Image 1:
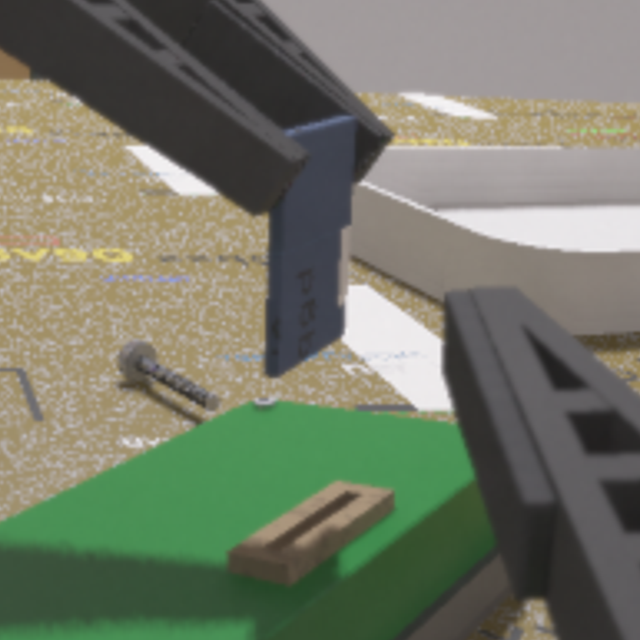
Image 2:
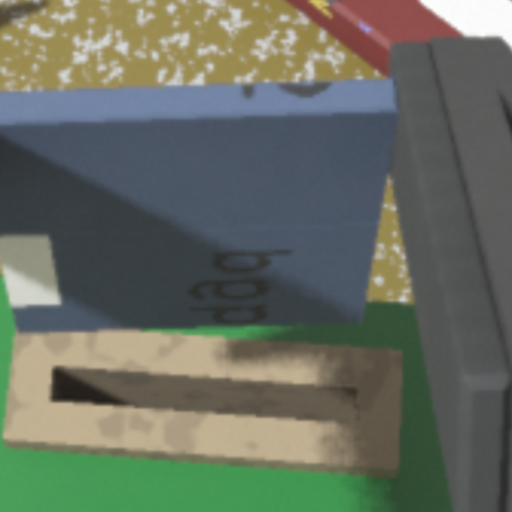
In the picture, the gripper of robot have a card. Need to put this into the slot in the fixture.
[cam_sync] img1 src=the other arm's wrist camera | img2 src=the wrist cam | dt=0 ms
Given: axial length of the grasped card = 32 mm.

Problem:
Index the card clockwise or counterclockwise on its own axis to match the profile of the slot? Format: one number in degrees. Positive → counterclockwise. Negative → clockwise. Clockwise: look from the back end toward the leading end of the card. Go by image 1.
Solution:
-6.4
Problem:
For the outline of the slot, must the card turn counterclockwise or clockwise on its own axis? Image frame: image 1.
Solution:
clockwise
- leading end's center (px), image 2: [189, 315]
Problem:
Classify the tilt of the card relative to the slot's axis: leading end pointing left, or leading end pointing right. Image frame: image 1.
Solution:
left
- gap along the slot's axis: 24 mm
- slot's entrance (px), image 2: [203, 394]
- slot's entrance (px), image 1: [314, 519]
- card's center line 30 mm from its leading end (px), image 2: [183, 116]
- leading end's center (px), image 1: [306, 355]
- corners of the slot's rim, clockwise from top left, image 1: [260, 547], [346, 490], [364, 493], [279, 551]
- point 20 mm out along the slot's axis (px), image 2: [199, 322]
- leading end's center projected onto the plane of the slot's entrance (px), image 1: [312, 517]
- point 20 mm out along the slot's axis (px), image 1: [310, 385]
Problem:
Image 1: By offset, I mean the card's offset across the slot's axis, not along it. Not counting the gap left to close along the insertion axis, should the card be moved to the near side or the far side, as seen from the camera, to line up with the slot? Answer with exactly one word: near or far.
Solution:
near
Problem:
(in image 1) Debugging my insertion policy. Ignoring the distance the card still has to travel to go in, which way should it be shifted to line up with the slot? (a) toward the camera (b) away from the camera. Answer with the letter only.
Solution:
a
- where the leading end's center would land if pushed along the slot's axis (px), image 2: [194, 403]
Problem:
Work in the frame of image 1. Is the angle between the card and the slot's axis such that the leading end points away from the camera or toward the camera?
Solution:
away
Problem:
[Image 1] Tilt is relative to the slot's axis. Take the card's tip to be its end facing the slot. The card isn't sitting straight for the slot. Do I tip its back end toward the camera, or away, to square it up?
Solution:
Away
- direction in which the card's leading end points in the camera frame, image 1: [-0.01, 0.96, 0.28]
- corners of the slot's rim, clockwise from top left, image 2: [52, 365], [358, 388], [357, 424], [49, 401]
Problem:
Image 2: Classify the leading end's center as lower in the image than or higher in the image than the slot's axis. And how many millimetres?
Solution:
lower, 1 mm
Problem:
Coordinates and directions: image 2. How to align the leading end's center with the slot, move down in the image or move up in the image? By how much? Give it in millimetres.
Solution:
up, 1 mm
